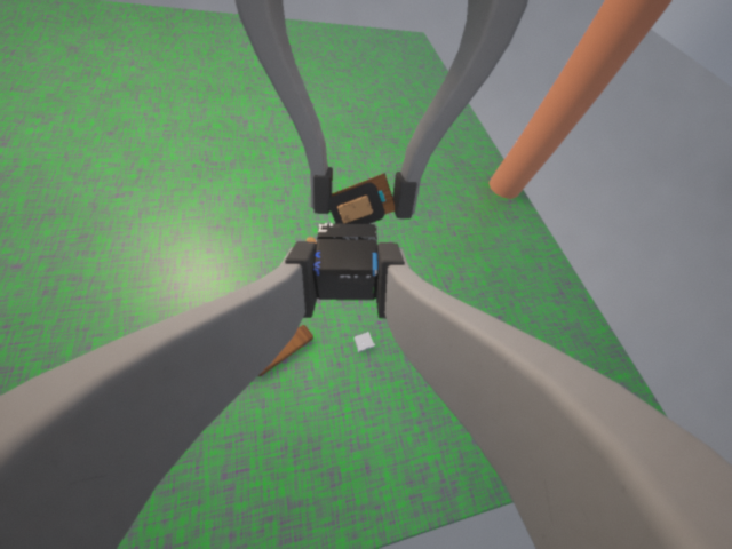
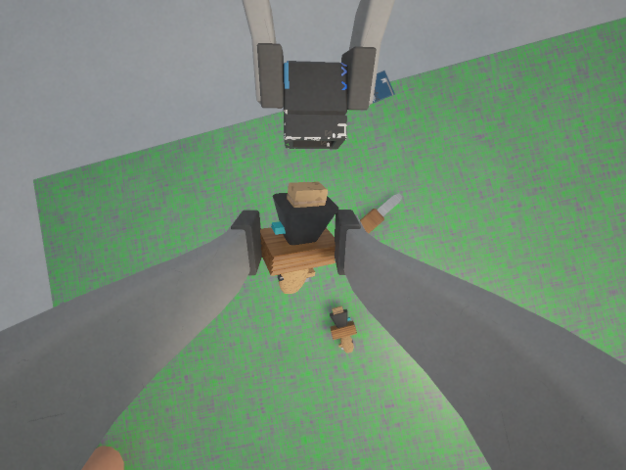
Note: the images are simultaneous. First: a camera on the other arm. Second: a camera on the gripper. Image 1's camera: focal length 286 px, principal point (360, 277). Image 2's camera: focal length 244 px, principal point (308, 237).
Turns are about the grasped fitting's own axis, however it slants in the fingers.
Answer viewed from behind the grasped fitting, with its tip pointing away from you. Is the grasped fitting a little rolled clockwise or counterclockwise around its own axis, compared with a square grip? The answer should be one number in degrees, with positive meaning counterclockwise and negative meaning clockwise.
-25
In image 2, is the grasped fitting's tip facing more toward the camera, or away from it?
toward
